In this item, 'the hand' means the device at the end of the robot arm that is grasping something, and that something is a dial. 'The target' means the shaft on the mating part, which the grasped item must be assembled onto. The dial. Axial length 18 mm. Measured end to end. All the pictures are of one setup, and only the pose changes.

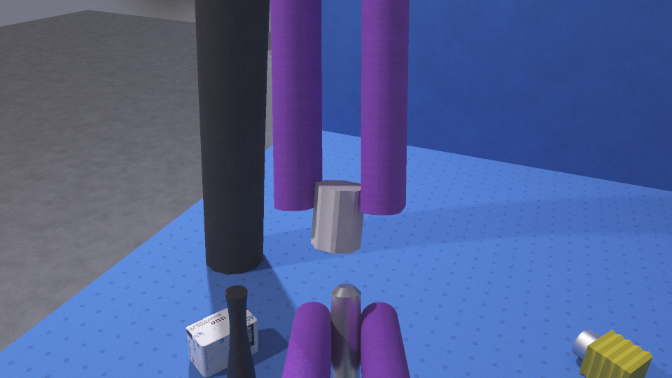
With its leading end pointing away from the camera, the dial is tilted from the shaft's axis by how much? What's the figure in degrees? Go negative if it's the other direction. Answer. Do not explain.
5

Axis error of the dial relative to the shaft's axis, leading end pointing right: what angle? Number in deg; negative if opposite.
-5

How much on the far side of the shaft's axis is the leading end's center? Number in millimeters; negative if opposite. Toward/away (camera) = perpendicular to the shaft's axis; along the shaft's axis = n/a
3.1

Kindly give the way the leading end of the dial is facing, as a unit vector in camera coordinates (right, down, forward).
[-0.08, 0.97, 0.22]

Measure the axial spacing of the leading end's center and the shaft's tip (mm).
11.1 mm

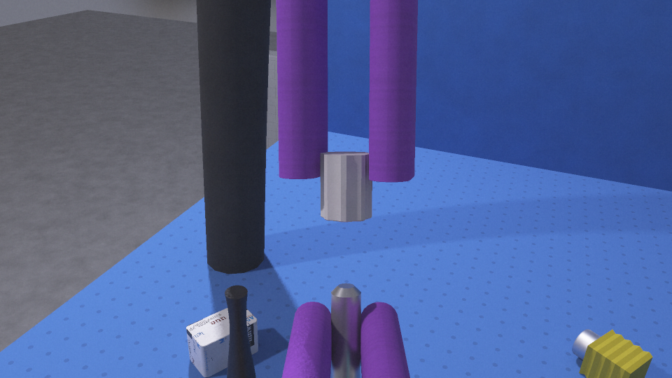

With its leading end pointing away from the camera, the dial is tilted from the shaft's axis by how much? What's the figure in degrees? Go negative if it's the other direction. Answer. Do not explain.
0

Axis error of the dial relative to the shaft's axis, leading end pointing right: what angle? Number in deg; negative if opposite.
0

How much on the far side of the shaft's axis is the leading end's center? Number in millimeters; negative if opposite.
0.0

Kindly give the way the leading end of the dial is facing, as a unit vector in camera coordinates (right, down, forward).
[0.00, 0.99, 0.14]

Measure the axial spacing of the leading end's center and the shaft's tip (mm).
20.2 mm

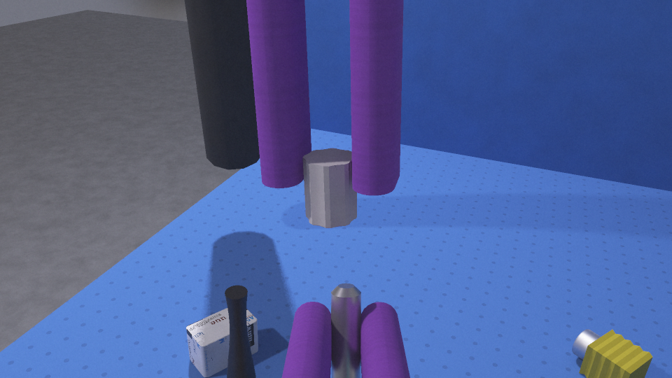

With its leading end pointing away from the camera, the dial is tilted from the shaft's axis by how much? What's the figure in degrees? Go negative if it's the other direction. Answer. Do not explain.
15

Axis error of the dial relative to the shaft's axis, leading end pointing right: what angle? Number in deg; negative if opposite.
1

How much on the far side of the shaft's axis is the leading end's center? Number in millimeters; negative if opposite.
0.3

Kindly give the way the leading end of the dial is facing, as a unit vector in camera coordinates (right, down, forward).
[0.03, 0.92, 0.39]

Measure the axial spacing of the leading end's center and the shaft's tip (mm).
20.2 mm

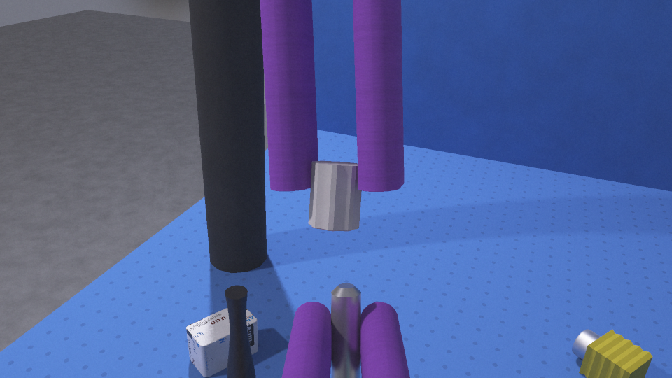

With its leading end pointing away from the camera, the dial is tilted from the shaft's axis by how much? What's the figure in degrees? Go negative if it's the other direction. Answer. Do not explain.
-1

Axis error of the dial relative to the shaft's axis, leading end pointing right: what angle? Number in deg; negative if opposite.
-4

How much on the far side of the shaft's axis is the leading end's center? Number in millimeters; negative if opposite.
1.0

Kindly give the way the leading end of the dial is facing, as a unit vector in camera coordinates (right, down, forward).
[-0.06, 0.99, 0.12]

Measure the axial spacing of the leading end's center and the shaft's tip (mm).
17.3 mm

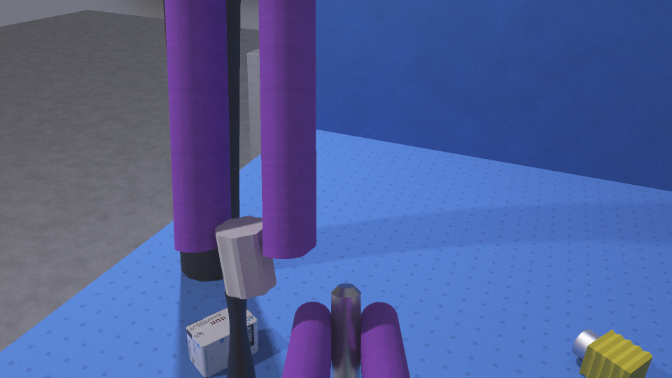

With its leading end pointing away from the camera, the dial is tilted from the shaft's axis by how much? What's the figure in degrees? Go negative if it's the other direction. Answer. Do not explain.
11

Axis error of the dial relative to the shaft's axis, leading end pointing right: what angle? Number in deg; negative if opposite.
6

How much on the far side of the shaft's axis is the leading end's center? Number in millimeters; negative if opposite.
-3.2

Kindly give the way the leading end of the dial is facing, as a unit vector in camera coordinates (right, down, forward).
[0.09, 0.94, 0.34]

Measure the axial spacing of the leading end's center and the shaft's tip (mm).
1.7 mm
